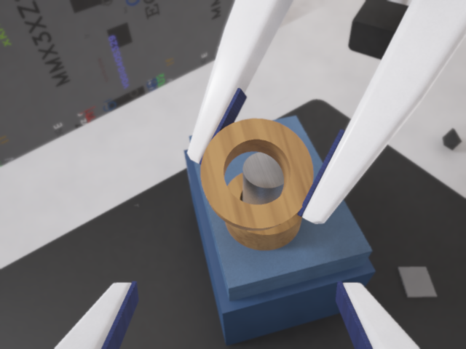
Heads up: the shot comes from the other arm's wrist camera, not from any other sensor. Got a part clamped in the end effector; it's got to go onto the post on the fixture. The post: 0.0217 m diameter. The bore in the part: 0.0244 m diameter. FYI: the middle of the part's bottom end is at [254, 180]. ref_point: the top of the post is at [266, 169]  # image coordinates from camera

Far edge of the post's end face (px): [267, 151]
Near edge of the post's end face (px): [265, 188]
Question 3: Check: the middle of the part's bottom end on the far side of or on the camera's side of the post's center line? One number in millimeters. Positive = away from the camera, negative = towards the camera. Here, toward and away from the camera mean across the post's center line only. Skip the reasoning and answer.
-14.5
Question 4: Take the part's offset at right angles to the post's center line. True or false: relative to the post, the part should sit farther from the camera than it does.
True
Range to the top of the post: 16.0 cm
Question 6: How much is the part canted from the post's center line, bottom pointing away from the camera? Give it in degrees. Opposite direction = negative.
27
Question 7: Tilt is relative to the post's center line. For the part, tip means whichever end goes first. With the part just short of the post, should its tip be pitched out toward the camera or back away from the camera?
Out toward the camera
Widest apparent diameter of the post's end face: 48 px
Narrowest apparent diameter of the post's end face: 36 px
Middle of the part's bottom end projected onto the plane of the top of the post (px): [253, 193]
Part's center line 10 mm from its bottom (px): [255, 175]
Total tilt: 27°
